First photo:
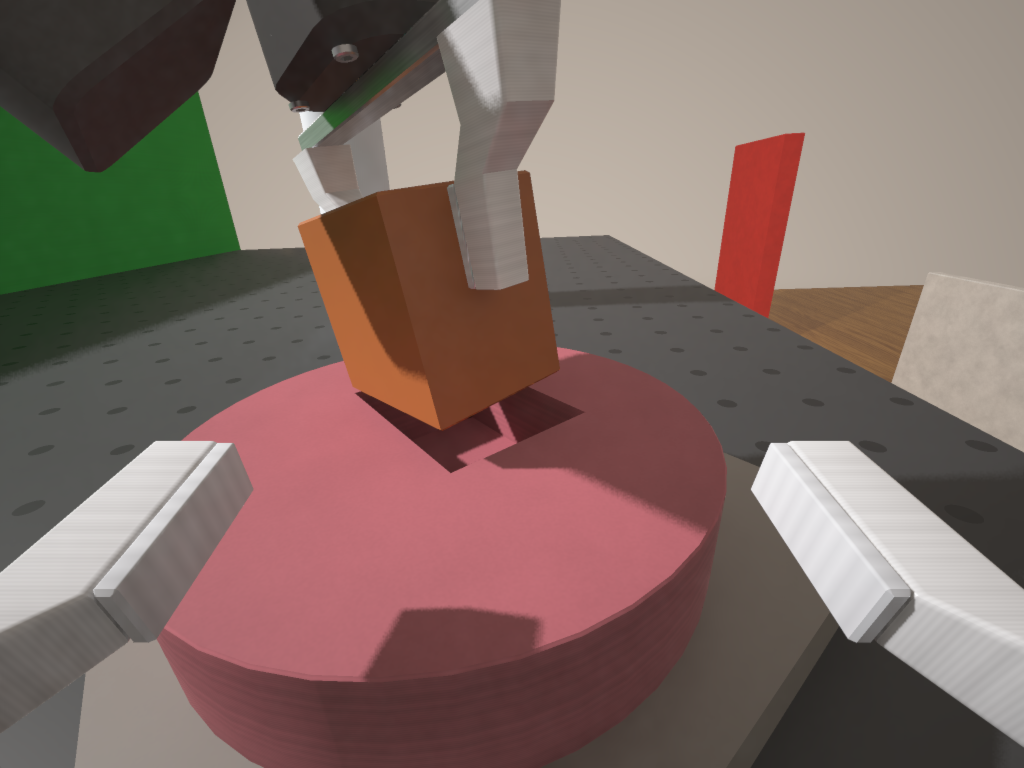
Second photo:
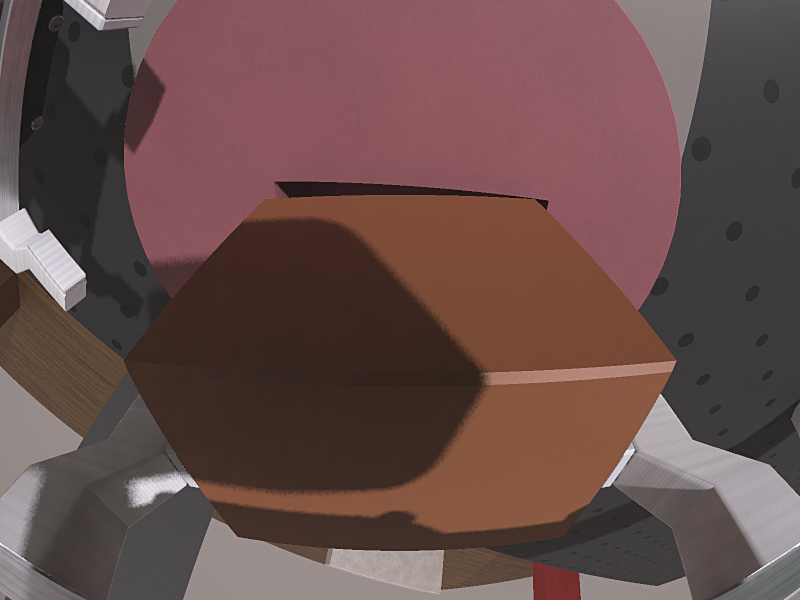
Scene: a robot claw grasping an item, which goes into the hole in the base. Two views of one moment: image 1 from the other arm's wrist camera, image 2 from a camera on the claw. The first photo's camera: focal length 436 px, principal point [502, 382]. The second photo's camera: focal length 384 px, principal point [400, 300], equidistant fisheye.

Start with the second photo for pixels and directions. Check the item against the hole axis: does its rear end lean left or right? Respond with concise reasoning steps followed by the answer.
Leading end at [400, 280]
50 mm back along its center line: [400, 475]
If it were straight, that would be at [358, 488]
The difference has a component of 36.9 px right
At about 7.57 px/mm, that's 36.9 / 7.57 = 4.9 mm
Its rear end leans asin(4.9 / 50) = 6° that way, so its leading end points left
Answer: right
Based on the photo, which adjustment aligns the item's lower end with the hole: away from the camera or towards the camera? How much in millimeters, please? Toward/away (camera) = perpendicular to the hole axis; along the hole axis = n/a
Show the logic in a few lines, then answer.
The second photo: leading end at [400, 280], hole at [404, 274]
The first photo: leading end at [448, 380], hole at [461, 401]
Let g be the gap along the axis, d the offset away from the second photo's camera, and s the offset to the right in the second photo
s ≈ -0.8 mm
In the second photo it looks 1.6 mm out along the axis: 0.56 g + 0.83 d + 0.01 s = 1.6
In the first photo it looks 6.9 mm out along the axis: 0.9 g + 0.17 d + 0.39 s = 6.9
Solving: g = 8.8 mm, d = -4.0 mm
Answer: away, 4.0 mm
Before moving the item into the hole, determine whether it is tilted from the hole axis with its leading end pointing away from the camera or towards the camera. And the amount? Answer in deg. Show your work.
Leading end at [400, 280]
50 mm back along its center line: [400, 475]
If it were straight, that would be at [358, 488]
The difference has a component of 16.9 px towards the camera
At about 3.02 px/mm, that's 16.9 / 3.02 = 5.6 mm
Its rear end leans asin(5.6 / 50) = 6° that way, so its leading end points away from the camera
Answer: away, 6°
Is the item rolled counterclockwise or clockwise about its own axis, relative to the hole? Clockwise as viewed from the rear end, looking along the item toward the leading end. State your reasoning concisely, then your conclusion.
Across its leading end, its midline runs from [281, 281] to [518, 281]
Matched to the hole, that would run from [281, 277] to [517, 284]
So it's rolled about 2° counterclockwise
Answer: counterclockwise
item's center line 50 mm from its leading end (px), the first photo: [405, 211]
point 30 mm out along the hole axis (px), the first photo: [453, 311]
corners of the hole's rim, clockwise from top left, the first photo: [354, 393], [467, 359], [585, 412], [450, 473]
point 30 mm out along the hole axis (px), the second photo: [388, 360]
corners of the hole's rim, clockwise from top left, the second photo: [273, 181], [548, 200], [509, 351], [297, 330]
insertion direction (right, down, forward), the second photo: [0.11, -0.61, 0.79]
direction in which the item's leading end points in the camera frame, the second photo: [0.00, -0.53, 0.85]
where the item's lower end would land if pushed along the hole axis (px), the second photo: [404, 260]
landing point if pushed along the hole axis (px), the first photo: [451, 405]
